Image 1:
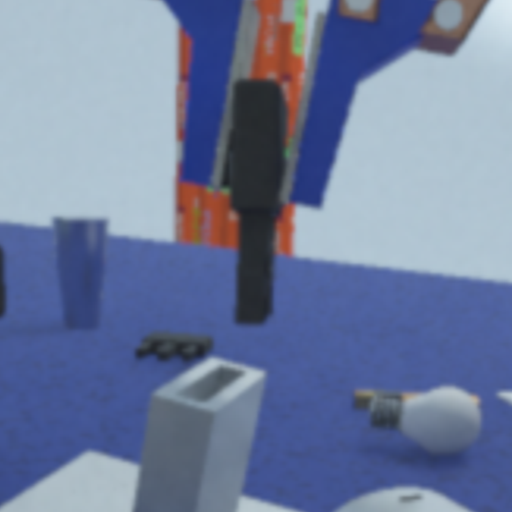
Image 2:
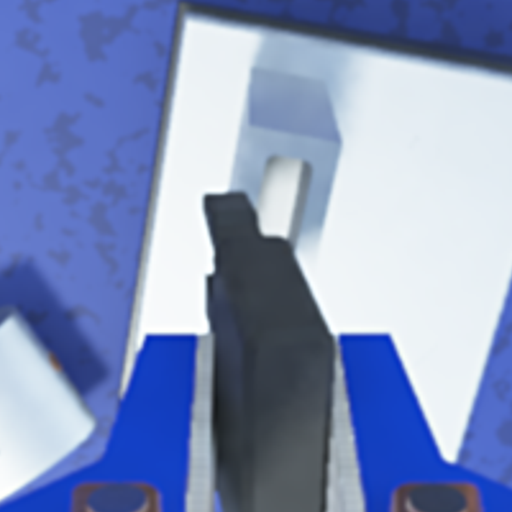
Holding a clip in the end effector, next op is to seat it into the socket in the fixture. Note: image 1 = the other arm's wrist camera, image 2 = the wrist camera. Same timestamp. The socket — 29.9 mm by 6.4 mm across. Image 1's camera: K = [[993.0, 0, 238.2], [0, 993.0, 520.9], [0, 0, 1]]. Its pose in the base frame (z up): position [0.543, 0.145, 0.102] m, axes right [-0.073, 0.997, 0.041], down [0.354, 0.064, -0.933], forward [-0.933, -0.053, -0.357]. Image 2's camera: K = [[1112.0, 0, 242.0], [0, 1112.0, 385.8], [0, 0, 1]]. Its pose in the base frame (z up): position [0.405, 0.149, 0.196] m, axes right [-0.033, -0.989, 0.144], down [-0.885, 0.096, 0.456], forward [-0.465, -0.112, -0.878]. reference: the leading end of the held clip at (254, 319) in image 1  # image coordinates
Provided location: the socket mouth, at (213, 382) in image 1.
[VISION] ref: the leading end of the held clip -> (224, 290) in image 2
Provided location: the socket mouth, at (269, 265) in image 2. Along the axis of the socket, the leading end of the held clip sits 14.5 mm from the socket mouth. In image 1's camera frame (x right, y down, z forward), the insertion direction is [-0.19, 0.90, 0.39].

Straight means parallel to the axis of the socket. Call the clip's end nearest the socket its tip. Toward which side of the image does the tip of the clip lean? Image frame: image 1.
Right

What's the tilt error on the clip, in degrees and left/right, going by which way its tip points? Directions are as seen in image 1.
9° right

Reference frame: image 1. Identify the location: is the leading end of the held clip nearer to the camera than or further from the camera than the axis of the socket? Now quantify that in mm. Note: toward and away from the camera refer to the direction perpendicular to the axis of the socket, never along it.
nearer, 2.2 mm

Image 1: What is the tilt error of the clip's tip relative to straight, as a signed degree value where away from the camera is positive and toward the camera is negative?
-7°

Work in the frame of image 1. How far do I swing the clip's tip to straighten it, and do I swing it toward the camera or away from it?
7°, away from the camera

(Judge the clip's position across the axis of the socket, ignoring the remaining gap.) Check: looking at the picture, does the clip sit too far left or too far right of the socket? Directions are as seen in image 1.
Too far right

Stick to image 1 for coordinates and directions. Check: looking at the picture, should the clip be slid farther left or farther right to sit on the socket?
Farther left

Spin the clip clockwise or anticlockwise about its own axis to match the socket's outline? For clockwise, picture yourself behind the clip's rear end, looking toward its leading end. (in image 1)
clockwise
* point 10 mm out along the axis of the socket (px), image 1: (222, 333)
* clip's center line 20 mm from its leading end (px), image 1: (258, 210)
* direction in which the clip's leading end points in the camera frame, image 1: [-0.03, 0.96, 0.28]
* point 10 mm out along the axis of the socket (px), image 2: (270, 291)
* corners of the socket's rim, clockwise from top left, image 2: (267, 153), (314, 162), (271, 366), (227, 359)
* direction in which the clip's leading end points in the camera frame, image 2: [-0.16, -0.53, 0.84]
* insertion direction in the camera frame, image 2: [0.01, -0.44, 0.90]
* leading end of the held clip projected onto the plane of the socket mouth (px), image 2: (227, 252)
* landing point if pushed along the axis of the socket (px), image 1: (240, 390)
